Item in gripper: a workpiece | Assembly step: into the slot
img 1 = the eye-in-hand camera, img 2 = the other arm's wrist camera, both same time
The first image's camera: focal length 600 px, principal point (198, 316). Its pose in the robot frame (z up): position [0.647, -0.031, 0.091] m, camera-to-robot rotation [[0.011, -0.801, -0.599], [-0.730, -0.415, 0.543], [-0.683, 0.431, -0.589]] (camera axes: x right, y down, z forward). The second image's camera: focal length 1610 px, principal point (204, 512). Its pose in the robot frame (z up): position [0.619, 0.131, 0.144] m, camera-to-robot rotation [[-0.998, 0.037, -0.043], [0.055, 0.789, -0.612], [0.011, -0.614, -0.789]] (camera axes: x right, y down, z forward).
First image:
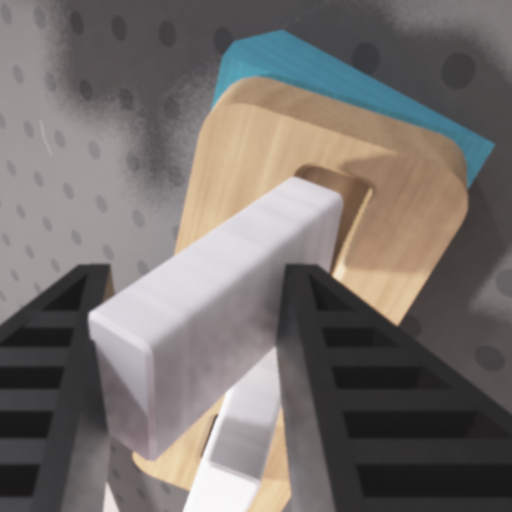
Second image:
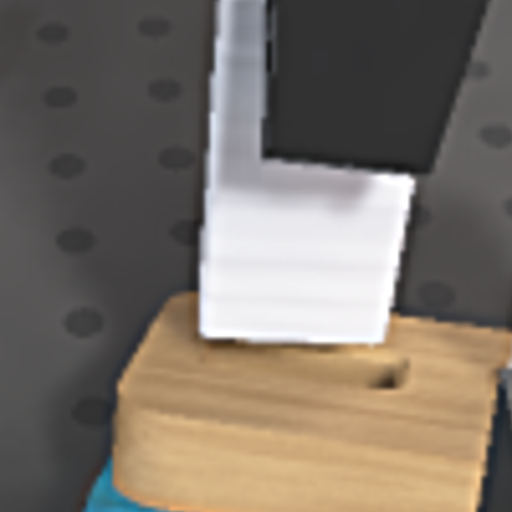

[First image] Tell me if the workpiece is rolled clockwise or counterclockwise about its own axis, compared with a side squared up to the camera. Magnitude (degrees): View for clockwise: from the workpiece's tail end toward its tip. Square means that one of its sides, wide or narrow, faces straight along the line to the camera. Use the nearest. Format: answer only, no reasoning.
Counterclockwise, 34°
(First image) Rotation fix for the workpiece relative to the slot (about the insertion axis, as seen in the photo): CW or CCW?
CW
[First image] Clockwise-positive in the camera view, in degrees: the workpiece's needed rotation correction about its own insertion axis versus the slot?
11°
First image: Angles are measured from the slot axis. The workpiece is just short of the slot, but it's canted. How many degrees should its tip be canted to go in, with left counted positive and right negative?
+22°
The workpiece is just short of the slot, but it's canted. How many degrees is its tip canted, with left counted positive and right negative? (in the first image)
-22°
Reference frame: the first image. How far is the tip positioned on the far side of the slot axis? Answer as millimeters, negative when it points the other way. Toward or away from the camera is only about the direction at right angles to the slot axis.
-1.5
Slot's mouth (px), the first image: (316, 234)
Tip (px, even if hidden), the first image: (307, 241)
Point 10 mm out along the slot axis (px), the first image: (305, 272)
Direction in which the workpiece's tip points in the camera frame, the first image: [0.63, -0.50, 0.60]
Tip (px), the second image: (290, 316)
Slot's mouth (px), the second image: (299, 356)
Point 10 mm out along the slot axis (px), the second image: (310, 267)
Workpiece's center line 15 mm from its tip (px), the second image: (305, 201)
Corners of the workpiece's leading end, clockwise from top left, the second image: (204, 288), (374, 295), (379, 345), (204, 337)
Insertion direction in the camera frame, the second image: [-0.09, 0.89, 0.44]
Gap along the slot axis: 4.7 mm
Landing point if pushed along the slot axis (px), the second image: (285, 358)
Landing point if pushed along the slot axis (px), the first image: (313, 224)
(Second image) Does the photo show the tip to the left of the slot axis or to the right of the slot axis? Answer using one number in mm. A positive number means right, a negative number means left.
-1.5
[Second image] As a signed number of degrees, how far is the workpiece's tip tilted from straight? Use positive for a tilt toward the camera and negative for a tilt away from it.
-22°
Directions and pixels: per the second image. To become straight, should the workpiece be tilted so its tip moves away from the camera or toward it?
It should be tilted so its tip moves toward the camera.
